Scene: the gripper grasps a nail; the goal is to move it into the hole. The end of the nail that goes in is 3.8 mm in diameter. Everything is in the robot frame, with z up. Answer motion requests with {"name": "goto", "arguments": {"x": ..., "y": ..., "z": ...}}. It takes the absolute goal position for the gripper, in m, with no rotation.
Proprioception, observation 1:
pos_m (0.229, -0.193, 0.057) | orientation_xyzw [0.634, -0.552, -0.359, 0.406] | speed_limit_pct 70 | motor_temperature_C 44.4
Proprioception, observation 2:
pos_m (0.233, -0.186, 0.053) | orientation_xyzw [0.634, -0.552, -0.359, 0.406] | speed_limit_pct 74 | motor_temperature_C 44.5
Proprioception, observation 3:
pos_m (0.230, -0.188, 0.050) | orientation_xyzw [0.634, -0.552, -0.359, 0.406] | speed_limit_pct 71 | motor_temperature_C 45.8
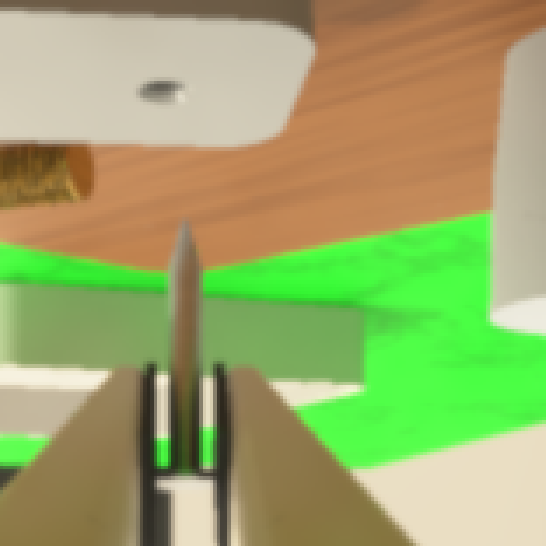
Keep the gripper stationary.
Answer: {"name": "goto", "arguments": {"x": 0.230, "y": -0.188, "z": 0.050}}

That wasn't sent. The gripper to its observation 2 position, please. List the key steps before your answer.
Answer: Now at (0.230, -0.188, 0.050)
Move by (0.003, 0.002, 0.003)
x: 0.230 + 0.003 = 0.233
y: -0.188 + 0.002 = -0.186
z: 0.050 + 0.003 = 0.053
=> {"name": "goto", "arguments": {"x": 0.233, "y": -0.186, "z": 0.053}}
